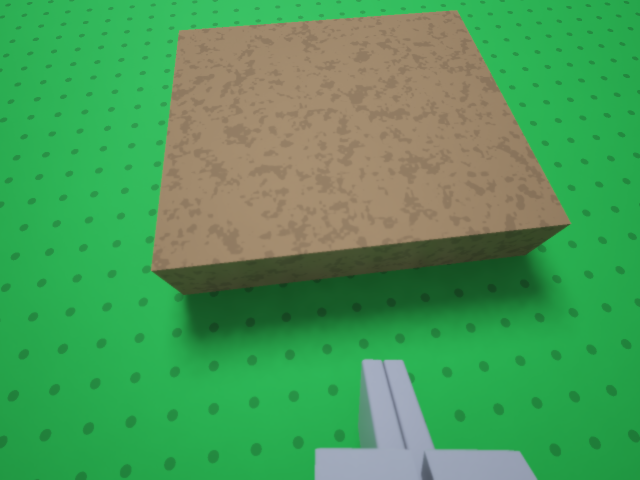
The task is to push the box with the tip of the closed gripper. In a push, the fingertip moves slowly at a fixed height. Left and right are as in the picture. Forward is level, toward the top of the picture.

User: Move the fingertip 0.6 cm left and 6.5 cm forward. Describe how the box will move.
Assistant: It slides along with almost no turn.
